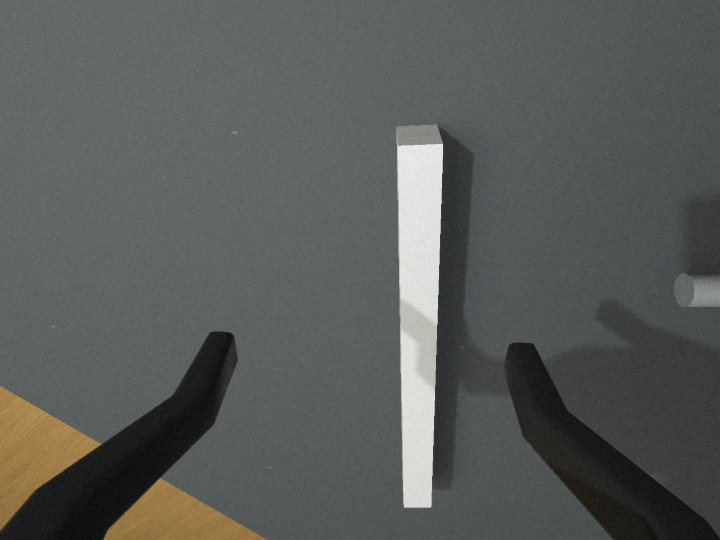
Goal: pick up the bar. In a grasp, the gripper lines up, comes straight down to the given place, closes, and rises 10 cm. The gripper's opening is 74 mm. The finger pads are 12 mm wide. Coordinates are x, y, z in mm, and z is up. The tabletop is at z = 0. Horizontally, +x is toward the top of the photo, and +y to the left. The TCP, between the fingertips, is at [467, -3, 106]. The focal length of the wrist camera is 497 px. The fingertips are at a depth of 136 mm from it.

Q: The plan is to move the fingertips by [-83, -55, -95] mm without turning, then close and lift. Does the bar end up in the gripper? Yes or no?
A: No

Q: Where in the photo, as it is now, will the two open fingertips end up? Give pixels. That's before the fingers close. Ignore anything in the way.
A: [406, 351] and [548, 356]

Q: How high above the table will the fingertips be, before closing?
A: 11 mm

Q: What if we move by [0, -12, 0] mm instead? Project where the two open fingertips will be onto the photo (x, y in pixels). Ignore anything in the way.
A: [280, 349] and [551, 359]

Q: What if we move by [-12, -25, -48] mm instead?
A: [340, 287] and [541, 294]

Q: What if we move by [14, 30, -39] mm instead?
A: [171, 235] and [395, 242]
